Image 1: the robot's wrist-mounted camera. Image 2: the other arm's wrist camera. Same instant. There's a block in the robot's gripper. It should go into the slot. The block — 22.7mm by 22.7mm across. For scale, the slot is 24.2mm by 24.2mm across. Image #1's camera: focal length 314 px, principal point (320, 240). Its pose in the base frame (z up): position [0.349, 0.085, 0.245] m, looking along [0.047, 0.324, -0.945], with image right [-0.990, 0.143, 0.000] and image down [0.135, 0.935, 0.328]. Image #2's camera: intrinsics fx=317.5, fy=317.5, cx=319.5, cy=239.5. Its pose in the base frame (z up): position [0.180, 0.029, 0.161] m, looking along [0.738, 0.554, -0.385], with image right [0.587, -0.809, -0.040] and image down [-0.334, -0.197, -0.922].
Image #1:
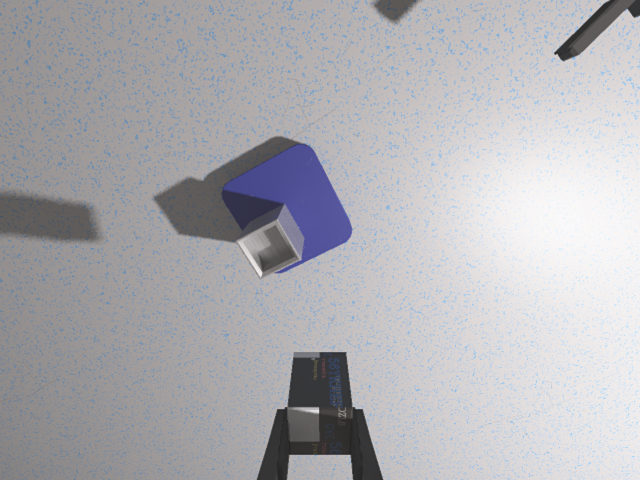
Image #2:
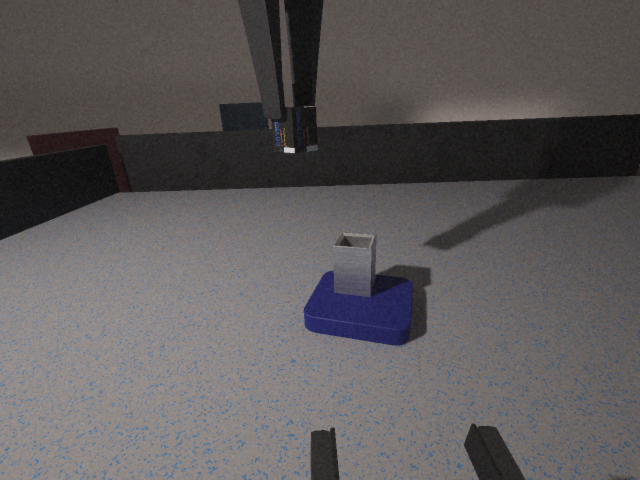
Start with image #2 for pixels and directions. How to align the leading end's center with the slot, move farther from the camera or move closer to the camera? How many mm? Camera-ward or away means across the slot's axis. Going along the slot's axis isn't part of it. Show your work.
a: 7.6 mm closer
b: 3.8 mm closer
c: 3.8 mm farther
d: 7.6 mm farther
Image #2: leading end at (295, 151), slot at (355, 239)
Image #1: leading end at (320, 372), slot at (268, 250)
Let g be the gap along the axis, d the offset away from image #2's camera, and s the offset to the right in image #2
s ≈ -44.1 mm
In image #2 it looks 64.9 mm out along the axis: 0.92 g + 0.39 d + 0.04 s = 64.9
In image #1 it looks 41.1 mm out along the axis: 0.39 g + 0.85 d - 0.35 s = 41.1
Solving: g = 74.1 mm, d = -3.8 mm
So: c

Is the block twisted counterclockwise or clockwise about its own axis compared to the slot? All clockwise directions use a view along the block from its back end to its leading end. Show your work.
Across its leading end, its midline runs from (284, 152) to (306, 149)
Matched to the slot, that would run from (290, 153) to (300, 149)
So it's rolled about 28° clockwise
So: clockwise

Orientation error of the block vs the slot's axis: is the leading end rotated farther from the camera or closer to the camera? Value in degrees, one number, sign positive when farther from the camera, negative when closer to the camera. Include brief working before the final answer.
If it were straight, the block would be seen about 83° from end-on
It's seen about 83° from end-on
Its back end leans 83 - 83 = 0°
So: 0

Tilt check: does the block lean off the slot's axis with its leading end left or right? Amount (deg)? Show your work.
Leading end at (295, 151)
20 mm back along its center line: (294, 122)
If it were straight, that would be at (294, 122)
The difference has a component of 0.0 px right
At about 1.41 px/mm, that's 0.0 / 1.41 = 0.0 mm
Its back end leans asin(0.0 / 20) = 0° that way
So: 0°

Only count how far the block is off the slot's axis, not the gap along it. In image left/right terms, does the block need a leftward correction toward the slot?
No

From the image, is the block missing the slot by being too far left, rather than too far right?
Yes
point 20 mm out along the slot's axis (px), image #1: (263, 263)
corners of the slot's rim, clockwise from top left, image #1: (242, 243), (275, 225), (294, 258), (261, 274)
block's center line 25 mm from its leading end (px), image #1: (320, 421)
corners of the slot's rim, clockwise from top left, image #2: (344, 233), (372, 235), (368, 246), (337, 244)
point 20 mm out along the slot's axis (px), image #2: (355, 216)
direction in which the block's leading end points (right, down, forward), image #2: [0.04, 0.92, 0.39]
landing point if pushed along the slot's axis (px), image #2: (302, 243)
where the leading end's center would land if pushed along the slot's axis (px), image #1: (320, 292)
